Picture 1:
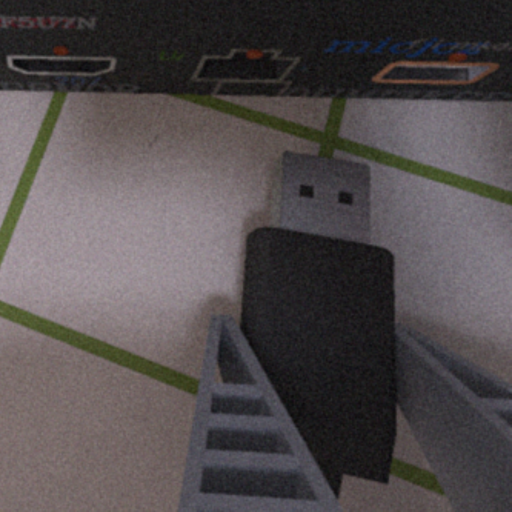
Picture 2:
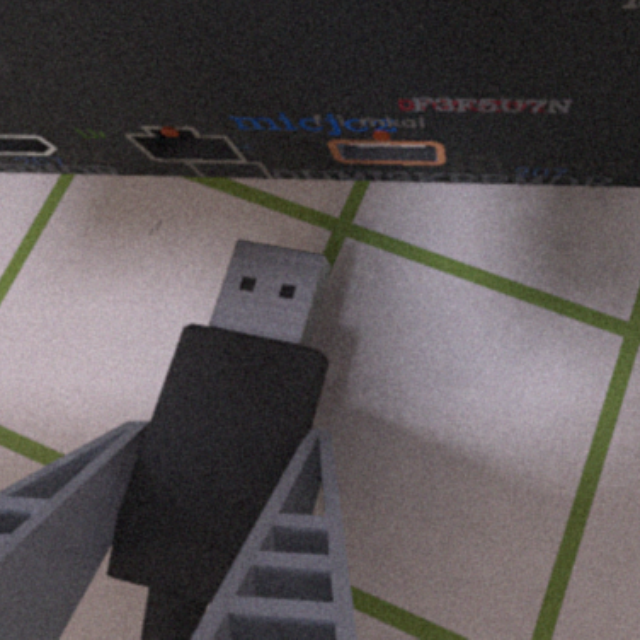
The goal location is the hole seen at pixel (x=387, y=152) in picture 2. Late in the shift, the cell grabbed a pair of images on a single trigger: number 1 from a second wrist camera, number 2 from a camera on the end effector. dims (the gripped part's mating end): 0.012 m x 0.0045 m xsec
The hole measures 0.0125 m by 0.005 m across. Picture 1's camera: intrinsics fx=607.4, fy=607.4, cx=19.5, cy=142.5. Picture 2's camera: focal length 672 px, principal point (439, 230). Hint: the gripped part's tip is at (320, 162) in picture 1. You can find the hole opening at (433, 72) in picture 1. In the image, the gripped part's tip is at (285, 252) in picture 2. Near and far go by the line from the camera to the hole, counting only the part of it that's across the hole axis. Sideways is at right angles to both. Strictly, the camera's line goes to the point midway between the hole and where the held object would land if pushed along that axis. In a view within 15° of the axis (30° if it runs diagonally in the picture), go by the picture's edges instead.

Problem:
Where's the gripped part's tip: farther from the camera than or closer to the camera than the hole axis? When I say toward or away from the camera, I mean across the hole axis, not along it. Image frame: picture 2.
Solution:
farther

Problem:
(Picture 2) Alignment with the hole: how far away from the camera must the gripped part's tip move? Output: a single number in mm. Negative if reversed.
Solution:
-9.8

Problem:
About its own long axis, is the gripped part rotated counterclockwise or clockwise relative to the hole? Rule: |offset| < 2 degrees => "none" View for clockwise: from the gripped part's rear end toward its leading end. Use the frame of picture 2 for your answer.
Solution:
none

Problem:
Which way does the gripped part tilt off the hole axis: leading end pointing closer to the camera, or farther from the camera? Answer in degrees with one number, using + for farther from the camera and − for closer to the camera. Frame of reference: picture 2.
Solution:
+1.8

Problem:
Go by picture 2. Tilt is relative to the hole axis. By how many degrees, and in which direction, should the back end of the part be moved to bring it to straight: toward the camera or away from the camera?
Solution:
1.8°, away from the camera

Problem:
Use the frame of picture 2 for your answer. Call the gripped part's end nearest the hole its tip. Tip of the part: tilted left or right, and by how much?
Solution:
Right by 9.4°

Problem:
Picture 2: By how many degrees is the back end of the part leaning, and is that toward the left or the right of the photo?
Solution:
9.4°, toward the left.
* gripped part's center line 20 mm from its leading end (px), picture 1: (316, 299)
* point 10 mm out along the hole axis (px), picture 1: (445, 140)
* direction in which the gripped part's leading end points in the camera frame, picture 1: [0.20, -0.91, 0.36]
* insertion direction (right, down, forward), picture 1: [0.05, -0.95, 0.31]
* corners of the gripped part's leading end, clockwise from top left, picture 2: (236, 238), (325, 254), (332, 265), (247, 250)
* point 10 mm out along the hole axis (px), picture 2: (381, 228)
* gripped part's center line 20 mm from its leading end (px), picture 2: (238, 404)
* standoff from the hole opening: 11.5 mm
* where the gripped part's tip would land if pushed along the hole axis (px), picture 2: (295, 171)
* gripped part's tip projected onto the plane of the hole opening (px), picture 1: (312, 89)
